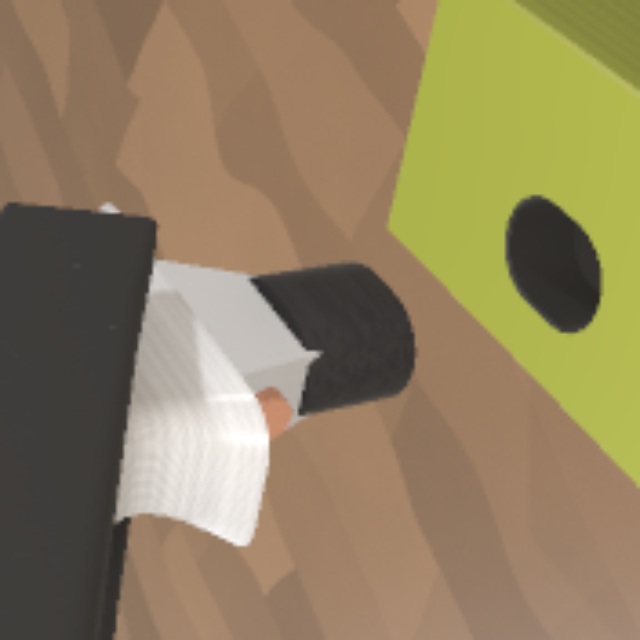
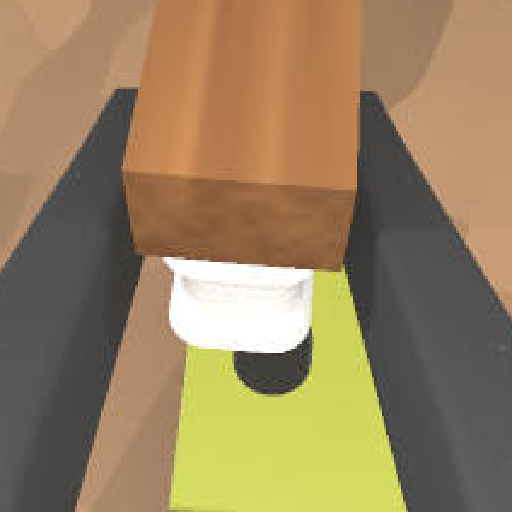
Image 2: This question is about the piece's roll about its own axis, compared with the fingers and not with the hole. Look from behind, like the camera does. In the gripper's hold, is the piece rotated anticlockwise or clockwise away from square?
It's rotated clockwise by 5 degrees.
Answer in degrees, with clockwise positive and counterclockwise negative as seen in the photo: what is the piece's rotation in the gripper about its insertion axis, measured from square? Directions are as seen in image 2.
+5°
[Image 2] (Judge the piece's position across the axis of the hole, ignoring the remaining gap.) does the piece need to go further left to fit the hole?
no
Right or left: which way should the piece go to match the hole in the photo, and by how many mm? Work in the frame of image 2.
Right, 5 mm
